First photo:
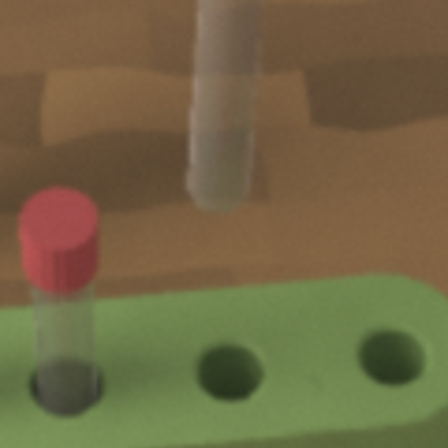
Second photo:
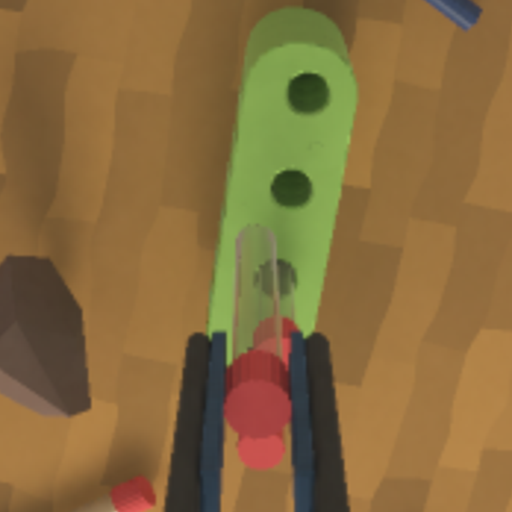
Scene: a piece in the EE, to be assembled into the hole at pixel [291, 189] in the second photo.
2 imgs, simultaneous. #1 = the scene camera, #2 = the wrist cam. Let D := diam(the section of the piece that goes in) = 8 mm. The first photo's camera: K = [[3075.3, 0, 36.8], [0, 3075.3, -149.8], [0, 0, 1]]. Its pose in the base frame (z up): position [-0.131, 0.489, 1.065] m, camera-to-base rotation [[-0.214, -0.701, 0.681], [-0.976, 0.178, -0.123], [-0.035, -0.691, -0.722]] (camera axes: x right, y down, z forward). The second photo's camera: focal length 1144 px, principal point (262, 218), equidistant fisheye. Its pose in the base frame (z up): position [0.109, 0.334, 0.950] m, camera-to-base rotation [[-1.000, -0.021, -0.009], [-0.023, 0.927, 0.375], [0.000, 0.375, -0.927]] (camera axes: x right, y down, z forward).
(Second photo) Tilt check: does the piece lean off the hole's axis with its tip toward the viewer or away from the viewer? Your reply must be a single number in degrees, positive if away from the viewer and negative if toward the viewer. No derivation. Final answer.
+2.0
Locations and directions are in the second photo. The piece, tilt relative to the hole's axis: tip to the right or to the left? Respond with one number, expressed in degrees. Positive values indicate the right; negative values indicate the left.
-0.6
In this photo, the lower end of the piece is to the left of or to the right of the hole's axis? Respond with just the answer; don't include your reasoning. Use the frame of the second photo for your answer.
left
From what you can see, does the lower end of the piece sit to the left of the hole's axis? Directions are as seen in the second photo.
yes
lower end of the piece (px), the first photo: (218, 190)
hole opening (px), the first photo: (230, 369)
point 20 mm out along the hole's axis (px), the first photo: (232, 284)
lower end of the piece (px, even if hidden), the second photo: (255, 241)
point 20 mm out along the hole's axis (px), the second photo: (293, 223)
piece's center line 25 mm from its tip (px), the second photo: (256, 291)
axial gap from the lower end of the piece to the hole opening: 30.3 mm
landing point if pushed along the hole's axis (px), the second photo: (256, 188)
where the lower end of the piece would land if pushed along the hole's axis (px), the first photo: (217, 323)
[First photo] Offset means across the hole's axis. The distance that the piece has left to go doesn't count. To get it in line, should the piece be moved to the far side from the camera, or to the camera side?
To the camera side, 7.6 mm.
